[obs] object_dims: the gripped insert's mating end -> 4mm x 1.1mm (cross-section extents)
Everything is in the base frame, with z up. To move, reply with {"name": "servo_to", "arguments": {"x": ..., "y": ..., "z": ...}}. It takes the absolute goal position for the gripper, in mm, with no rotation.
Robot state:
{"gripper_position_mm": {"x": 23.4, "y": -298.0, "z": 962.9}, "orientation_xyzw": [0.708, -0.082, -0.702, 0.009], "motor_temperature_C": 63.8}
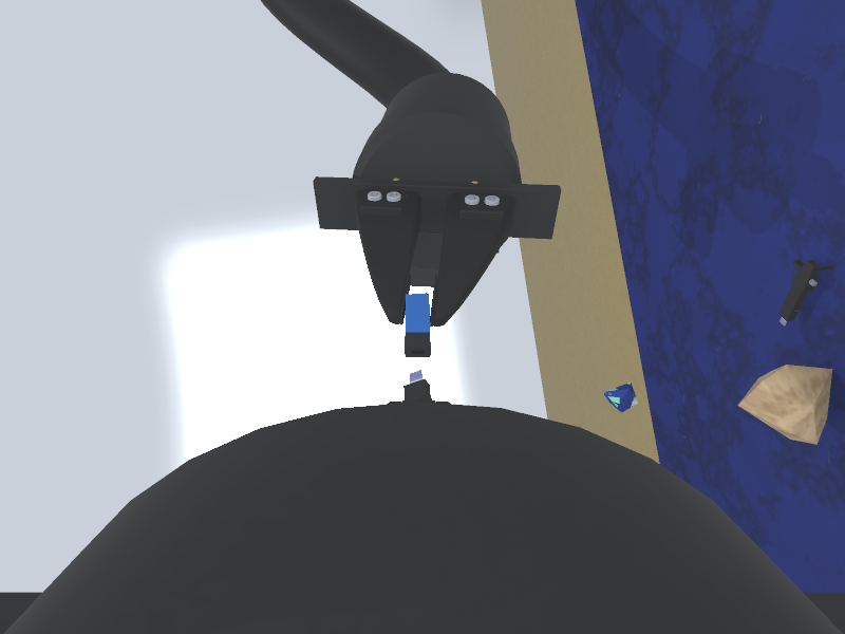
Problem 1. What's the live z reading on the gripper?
962.9
